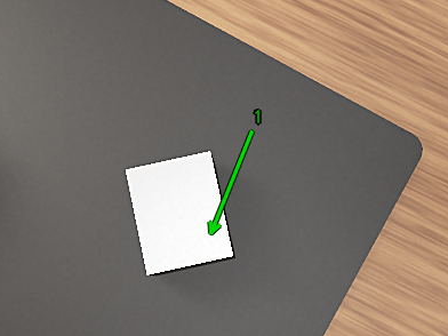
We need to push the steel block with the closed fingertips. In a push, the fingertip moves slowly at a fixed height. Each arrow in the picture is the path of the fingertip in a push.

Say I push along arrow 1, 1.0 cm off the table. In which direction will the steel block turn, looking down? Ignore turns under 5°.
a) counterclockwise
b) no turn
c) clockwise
c

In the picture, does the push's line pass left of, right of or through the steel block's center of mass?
Right of it

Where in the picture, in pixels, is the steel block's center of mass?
(182, 215)

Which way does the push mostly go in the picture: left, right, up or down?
down

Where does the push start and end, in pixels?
From (251, 131) to (211, 232)
